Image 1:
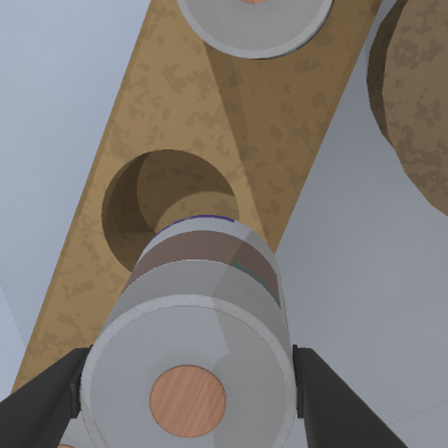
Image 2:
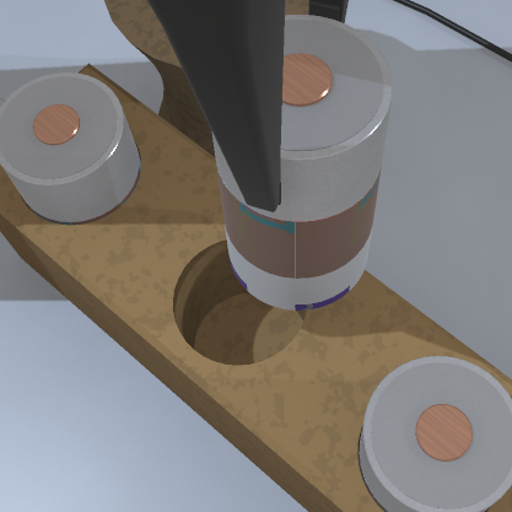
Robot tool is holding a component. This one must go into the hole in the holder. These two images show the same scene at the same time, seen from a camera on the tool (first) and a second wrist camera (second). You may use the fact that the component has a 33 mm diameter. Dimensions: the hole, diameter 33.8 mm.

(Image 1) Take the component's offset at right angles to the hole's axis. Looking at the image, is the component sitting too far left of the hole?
No
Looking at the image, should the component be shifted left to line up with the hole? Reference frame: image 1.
Yes
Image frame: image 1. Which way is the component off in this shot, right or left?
It's off to the right.
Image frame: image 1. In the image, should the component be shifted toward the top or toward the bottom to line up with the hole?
Toward the top
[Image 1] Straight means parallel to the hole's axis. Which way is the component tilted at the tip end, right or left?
Left
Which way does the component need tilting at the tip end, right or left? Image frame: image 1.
Right
